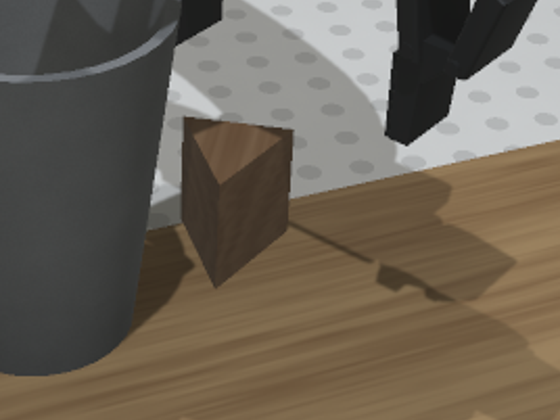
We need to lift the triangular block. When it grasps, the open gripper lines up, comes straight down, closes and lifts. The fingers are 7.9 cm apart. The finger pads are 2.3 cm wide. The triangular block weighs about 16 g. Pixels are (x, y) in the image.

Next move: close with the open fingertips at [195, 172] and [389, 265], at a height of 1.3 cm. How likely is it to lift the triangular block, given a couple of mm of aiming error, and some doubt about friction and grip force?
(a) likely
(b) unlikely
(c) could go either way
c
